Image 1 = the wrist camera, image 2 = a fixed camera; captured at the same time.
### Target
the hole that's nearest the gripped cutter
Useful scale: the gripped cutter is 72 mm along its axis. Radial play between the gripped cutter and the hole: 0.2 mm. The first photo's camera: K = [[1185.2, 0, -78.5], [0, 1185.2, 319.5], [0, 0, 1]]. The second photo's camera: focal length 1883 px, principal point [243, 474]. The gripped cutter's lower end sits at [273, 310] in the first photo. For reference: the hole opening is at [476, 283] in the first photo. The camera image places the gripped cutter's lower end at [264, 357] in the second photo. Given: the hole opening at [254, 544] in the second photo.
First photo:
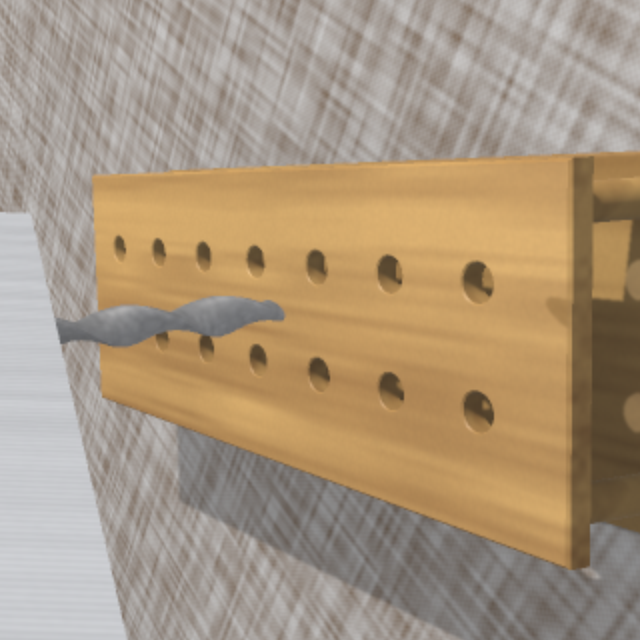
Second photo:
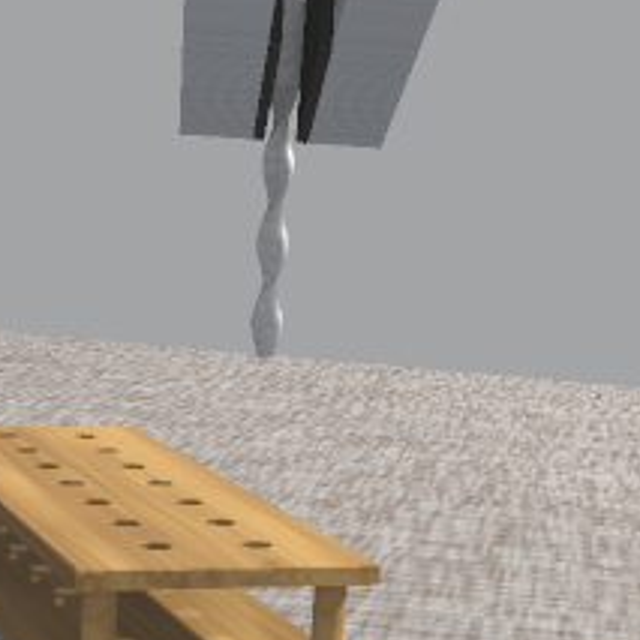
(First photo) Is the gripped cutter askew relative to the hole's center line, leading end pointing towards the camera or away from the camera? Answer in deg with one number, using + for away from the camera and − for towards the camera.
0

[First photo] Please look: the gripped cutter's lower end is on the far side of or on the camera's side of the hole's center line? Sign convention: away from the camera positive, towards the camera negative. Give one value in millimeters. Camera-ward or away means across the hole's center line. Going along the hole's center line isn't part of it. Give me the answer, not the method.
-0.1

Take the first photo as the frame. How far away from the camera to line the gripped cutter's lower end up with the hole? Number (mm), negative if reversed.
0.1
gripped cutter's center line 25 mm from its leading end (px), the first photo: [77, 331]
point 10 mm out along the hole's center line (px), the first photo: [409, 290]
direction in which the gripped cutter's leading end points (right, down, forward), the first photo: [0.95, -0.09, 0.29]
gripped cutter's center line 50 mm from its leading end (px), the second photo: [288, 20]
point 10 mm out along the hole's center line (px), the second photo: [259, 480]
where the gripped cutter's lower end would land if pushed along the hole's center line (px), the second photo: [251, 544]
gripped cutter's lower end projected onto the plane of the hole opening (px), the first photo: [477, 289]
